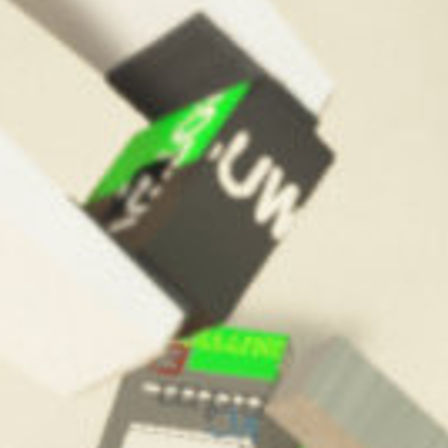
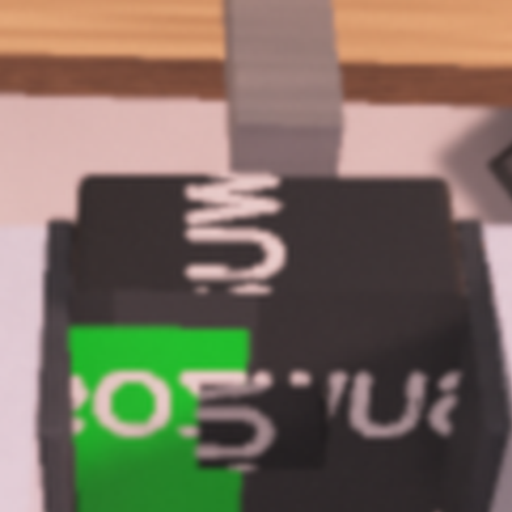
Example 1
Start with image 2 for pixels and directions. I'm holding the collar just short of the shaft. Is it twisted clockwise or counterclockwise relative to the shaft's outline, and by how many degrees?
Counterclockwise, 2.0 degrees.

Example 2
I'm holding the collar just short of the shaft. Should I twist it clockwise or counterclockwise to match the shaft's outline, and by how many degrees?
Clockwise, 2.0 degrees.

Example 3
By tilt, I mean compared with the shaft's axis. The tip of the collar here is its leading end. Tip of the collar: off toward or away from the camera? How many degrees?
Away, 6.1°

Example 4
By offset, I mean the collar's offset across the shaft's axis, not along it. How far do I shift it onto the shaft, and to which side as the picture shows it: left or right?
2.1 mm to the right

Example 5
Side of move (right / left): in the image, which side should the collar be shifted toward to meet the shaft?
Right
